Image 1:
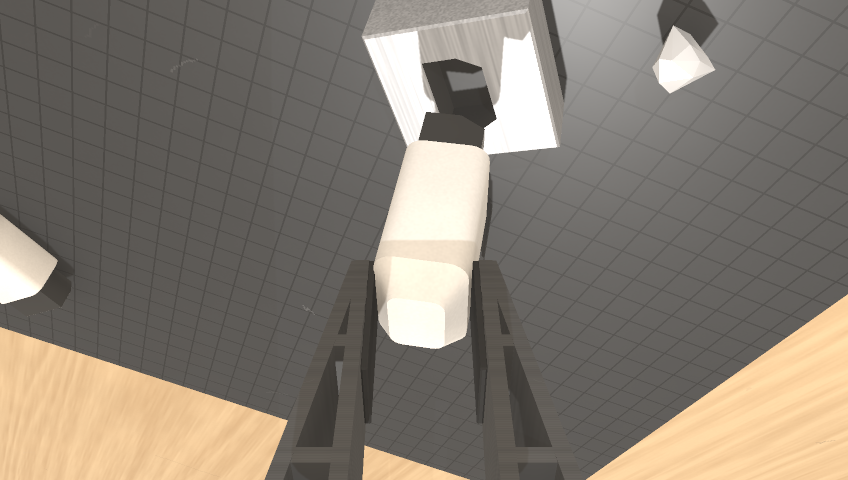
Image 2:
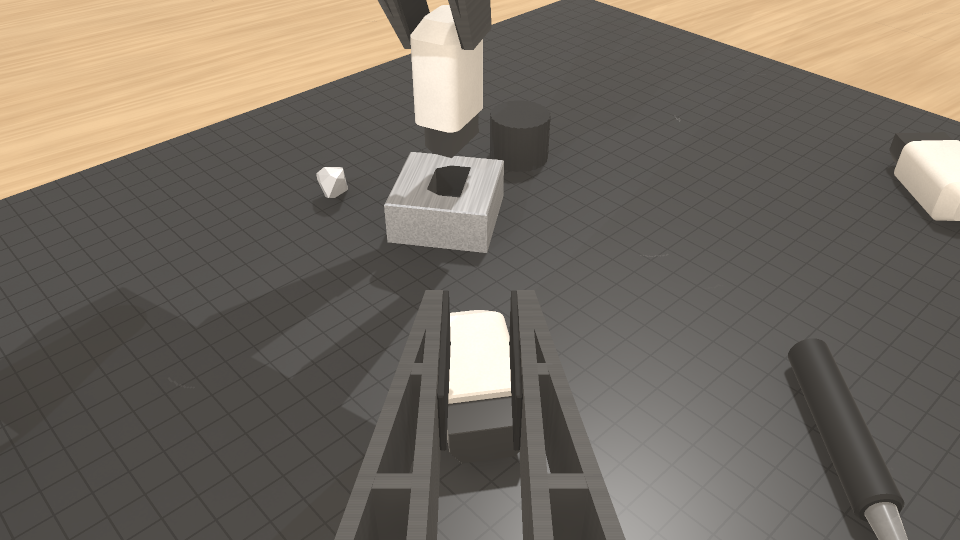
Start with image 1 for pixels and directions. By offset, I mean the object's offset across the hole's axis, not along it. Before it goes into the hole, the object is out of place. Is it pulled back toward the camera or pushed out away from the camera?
Pushed out
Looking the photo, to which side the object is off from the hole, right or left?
Right
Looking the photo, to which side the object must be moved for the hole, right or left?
Left
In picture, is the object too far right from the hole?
Yes
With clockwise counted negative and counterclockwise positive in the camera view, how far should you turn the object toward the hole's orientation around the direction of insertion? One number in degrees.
+16°
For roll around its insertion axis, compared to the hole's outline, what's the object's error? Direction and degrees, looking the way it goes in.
Clockwise 16°
